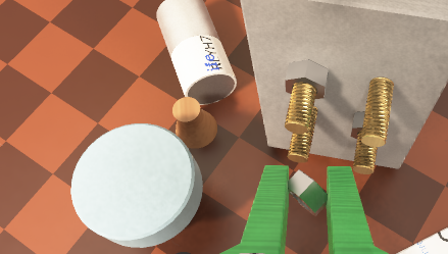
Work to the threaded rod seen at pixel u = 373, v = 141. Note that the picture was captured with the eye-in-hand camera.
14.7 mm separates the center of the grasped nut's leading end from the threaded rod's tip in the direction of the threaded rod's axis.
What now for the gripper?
Swing the grasped nut's rear end 32 degrees right and 5 degrees toward the camera, pivoting on its leading end. Shift the grasped nut 15.5 mm right and 7.4 mm toward the camera. Then push it straight on.
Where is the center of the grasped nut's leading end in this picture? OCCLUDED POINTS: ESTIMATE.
(314, 185)
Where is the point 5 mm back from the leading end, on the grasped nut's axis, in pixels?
(303, 197)
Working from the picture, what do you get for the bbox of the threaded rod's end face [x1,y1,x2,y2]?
[360, 136, 385, 147]
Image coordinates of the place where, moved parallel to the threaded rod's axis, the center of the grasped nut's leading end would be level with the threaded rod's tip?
(322, 143)
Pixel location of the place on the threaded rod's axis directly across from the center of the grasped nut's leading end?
(366, 186)
